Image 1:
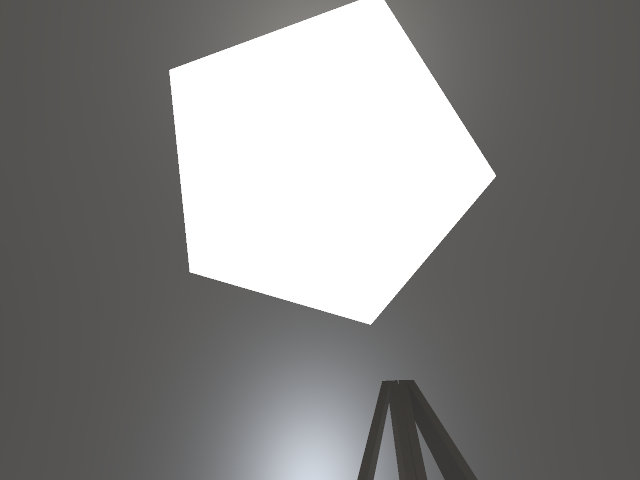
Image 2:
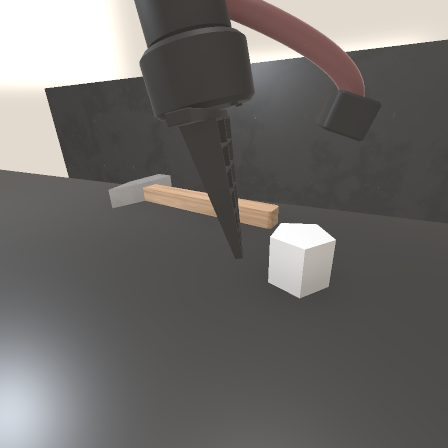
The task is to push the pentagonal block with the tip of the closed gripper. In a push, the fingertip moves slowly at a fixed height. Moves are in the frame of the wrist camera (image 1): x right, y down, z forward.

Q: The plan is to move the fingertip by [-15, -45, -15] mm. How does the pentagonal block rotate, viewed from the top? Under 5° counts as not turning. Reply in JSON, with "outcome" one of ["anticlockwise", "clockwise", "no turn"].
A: {"outcome": "no turn"}
